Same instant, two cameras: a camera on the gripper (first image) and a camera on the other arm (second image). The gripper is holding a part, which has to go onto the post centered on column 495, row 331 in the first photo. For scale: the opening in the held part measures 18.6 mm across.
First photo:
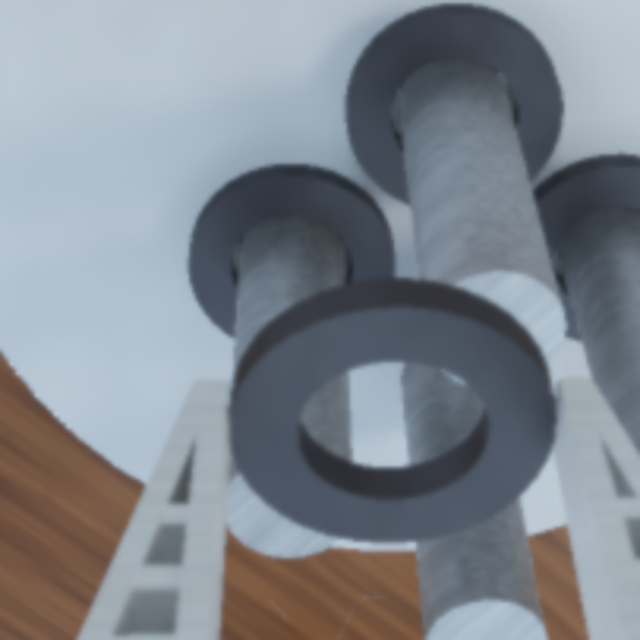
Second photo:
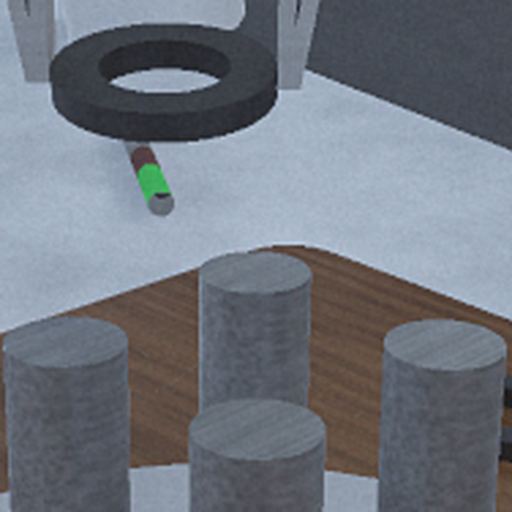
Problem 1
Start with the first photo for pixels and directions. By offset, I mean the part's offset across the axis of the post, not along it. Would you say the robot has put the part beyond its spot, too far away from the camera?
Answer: No

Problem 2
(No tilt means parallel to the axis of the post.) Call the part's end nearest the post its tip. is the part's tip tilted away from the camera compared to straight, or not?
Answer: no

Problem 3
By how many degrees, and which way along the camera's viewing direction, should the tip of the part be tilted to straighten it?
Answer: 8° away from the camera

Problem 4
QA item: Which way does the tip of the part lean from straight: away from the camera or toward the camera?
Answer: The tip leans 8° toward the camera.

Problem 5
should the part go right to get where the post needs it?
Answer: yes

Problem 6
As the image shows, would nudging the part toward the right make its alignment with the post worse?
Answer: No
